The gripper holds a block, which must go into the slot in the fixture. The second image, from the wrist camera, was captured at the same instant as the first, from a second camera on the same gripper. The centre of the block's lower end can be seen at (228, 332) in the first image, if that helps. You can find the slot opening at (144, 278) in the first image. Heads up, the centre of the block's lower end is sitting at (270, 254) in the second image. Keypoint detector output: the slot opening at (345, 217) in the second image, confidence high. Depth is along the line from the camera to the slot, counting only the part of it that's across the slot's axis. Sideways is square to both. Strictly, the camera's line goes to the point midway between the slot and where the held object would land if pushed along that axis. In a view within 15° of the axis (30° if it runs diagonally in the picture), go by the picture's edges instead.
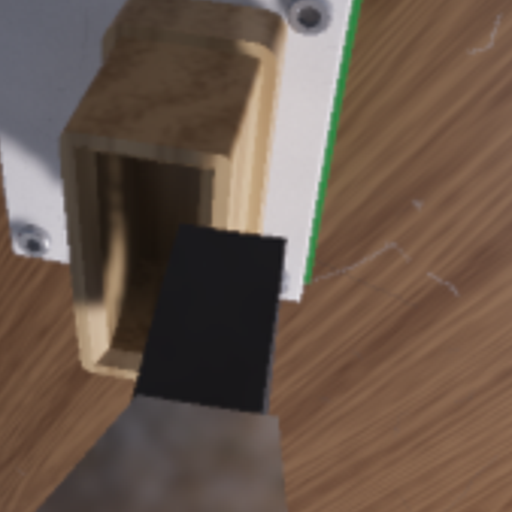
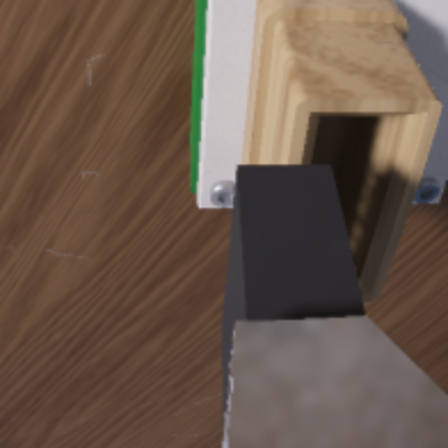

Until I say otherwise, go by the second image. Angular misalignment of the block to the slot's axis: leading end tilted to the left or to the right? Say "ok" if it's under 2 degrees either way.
ok
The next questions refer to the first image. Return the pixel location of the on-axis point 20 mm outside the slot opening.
(106, 398)
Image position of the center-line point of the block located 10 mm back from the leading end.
(216, 395)
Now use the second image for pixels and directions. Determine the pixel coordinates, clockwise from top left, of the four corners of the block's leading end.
(240, 165), (325, 165), (292, 321), (224, 322)
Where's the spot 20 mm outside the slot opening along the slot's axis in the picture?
(372, 320)
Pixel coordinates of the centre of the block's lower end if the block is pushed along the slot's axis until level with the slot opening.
(265, 220)
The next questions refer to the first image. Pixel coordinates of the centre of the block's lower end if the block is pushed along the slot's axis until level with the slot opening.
(237, 292)
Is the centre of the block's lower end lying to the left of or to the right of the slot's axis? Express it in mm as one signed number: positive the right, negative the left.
12.3
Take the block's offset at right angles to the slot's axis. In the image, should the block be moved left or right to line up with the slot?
Left
